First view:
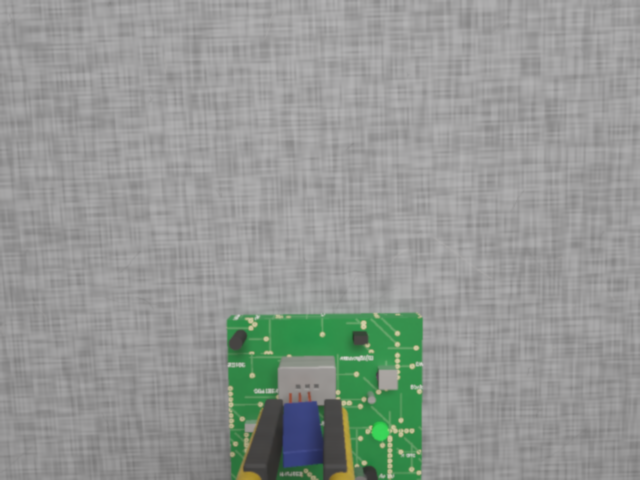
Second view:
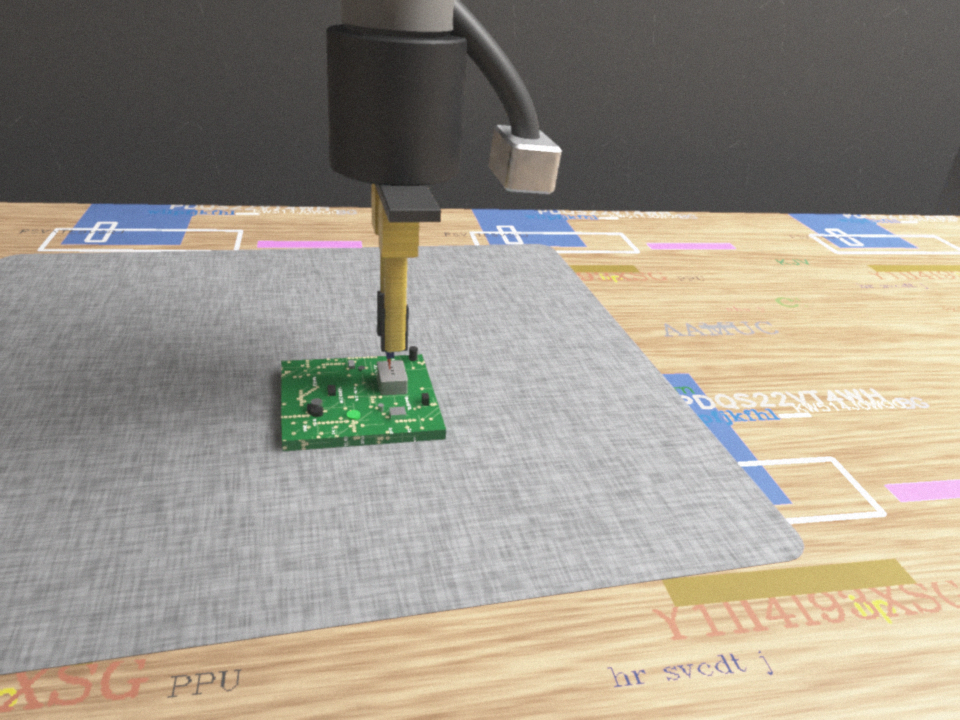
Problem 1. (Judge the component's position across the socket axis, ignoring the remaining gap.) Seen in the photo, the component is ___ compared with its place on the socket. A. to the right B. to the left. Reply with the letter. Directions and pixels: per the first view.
B

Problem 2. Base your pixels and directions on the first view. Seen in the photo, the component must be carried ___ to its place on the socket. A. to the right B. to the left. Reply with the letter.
A

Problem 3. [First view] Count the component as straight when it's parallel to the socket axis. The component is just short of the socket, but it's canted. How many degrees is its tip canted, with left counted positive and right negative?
+5.9°

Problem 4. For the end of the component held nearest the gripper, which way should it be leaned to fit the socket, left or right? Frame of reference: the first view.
left

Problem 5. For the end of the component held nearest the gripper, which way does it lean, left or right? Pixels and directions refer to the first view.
right

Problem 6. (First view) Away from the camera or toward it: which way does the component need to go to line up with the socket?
toward
